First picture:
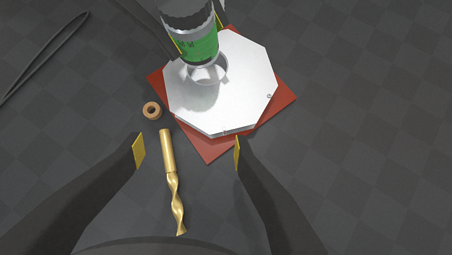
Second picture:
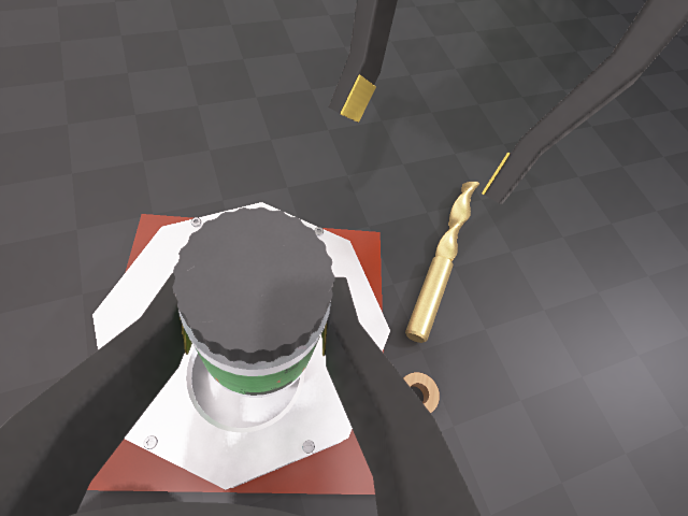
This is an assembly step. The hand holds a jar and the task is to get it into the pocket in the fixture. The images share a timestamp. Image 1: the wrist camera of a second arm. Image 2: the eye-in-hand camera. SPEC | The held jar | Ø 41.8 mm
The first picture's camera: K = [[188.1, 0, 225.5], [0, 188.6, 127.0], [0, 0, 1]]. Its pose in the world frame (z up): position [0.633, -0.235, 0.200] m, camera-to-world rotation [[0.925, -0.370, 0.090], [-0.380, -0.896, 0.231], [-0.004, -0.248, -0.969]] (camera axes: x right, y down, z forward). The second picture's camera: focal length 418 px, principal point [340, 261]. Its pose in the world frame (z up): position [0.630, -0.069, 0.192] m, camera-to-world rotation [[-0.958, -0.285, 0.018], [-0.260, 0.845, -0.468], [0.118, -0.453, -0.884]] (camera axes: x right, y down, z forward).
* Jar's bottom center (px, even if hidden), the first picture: [199, 51]
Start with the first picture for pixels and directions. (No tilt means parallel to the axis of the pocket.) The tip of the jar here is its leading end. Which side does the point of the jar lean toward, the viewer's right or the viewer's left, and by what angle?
The viewer's right, 3°
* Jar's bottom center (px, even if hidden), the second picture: [258, 342]
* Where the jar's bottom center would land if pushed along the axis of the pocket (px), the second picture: [263, 364]
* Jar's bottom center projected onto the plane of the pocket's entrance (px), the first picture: [203, 70]
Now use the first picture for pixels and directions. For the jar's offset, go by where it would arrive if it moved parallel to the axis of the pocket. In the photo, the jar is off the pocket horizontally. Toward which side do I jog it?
The right side
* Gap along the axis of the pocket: 35.9 mm
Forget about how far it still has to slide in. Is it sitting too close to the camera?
Yes
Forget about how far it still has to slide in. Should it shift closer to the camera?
No
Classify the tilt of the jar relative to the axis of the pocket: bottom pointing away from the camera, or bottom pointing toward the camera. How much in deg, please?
0°
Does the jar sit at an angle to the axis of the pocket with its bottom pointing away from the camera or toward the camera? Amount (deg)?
0°
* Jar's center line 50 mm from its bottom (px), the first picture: [187, 11]
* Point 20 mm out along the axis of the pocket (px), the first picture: [205, 55]
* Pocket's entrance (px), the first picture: [206, 65]
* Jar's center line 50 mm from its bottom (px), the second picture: [257, 295]
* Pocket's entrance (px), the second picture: [246, 370]
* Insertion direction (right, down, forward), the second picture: [-0.12, 0.45, 0.88]
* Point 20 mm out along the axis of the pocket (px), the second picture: [242, 359]
